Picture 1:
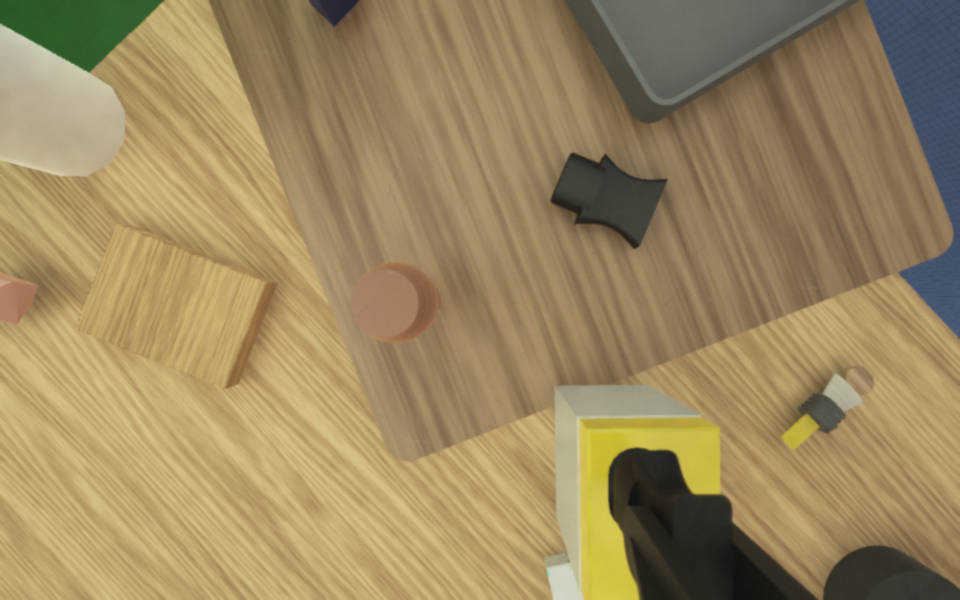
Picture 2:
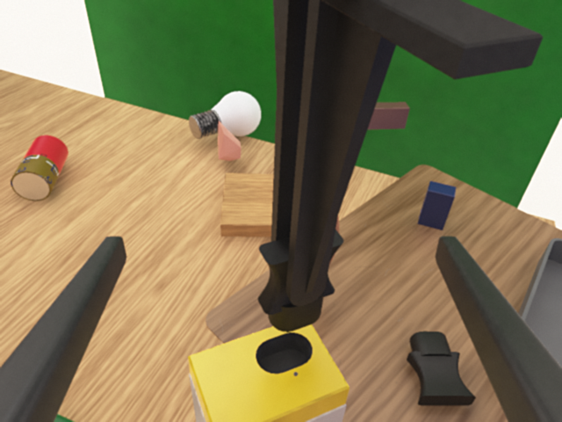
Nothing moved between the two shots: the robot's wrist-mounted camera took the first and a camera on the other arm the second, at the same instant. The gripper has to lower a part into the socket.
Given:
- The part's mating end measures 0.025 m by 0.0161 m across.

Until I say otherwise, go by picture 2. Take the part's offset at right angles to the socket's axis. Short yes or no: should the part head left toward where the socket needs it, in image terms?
Yes
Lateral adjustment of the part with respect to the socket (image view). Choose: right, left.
Left
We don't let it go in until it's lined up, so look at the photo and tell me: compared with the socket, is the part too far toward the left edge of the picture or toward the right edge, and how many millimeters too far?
Toward the right edge, 3.1 mm
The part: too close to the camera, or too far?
Too far
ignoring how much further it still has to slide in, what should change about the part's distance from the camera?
make it closer
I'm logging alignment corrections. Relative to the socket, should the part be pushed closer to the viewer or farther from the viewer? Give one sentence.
It should be pushed closer to the viewer.
